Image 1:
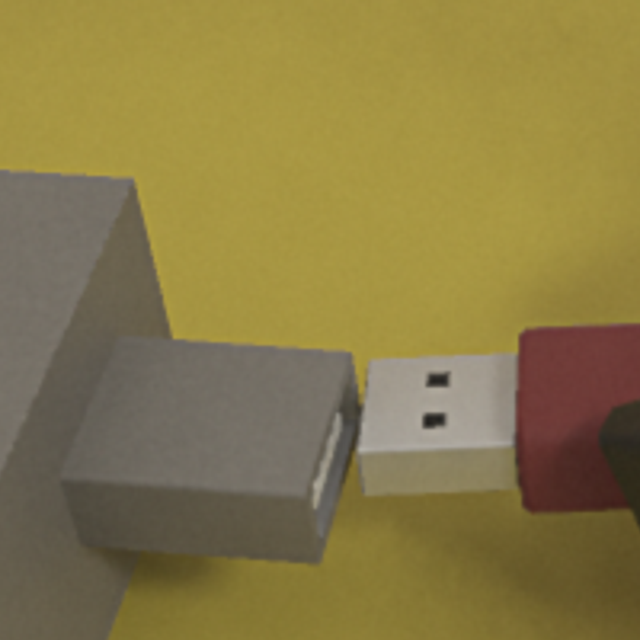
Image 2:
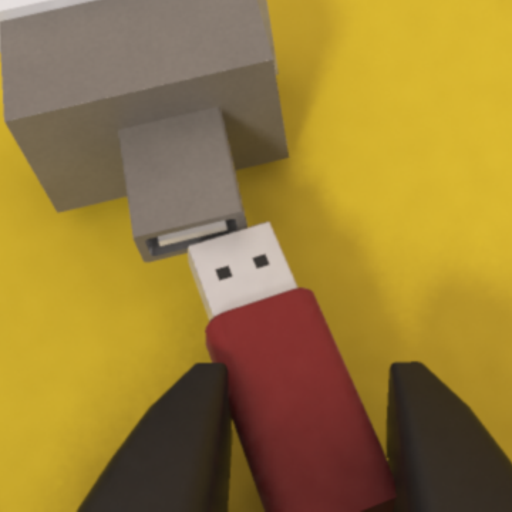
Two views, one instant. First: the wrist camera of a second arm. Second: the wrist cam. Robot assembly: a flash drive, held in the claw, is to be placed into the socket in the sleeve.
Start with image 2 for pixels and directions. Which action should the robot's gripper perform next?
Tilt the flash drive's tail end 9° left, pivoting on its tip. Roll it 9° counterclockwise, as seen from its tail end. Shift the flash drive 4.7 mm left and 1.1 mm closer to the camera. Then push it straight in.

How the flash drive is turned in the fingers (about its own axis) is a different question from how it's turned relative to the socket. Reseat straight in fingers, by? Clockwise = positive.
-4°
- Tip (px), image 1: (365, 426)
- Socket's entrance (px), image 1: (335, 456)
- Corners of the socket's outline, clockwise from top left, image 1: (350, 372), (357, 420), (320, 543), (311, 495)
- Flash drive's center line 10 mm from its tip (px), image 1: (495, 420)
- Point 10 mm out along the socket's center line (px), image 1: (467, 466)
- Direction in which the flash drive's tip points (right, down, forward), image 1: [-1.00, 0.04, -0.01]
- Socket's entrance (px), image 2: (193, 237)
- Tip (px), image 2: (228, 241)
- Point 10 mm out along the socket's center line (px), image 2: (204, 303)
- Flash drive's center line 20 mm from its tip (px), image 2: (279, 369)
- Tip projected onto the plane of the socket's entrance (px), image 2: (227, 234)
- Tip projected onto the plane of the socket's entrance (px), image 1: (351, 425)
